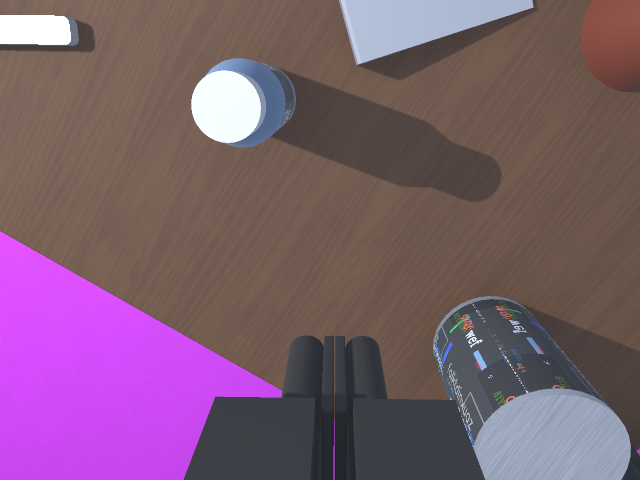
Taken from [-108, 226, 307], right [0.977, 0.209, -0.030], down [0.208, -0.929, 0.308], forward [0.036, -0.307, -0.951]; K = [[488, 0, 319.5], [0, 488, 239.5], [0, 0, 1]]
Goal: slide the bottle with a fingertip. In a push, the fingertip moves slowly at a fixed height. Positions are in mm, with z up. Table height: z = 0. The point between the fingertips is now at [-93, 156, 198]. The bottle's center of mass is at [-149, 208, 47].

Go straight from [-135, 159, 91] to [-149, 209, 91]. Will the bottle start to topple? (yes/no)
yes

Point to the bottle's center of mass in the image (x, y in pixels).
[250, 101]
